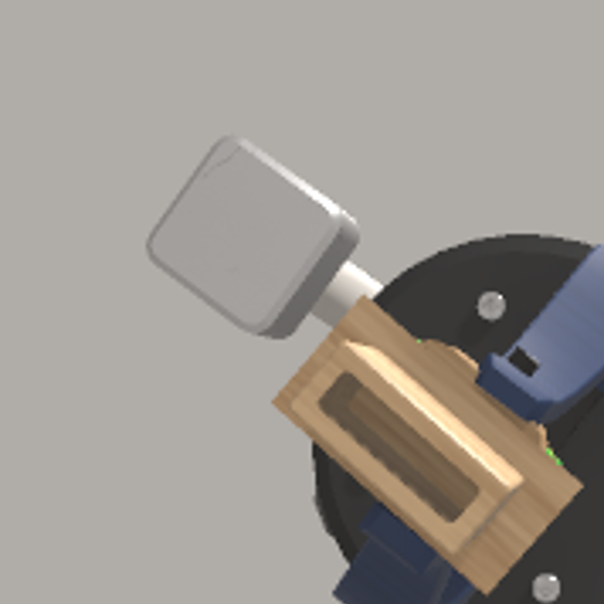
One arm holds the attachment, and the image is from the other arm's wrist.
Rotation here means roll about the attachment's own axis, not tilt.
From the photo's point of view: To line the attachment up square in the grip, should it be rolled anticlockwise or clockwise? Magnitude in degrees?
Anticlockwise, 4°
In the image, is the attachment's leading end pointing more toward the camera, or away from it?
Toward
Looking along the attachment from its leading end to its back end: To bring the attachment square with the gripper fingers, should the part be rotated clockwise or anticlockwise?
Anticlockwise
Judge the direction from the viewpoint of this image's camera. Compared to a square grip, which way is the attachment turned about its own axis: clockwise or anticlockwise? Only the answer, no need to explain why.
Clockwise
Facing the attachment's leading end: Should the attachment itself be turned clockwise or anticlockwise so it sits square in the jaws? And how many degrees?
Anticlockwise, 4°
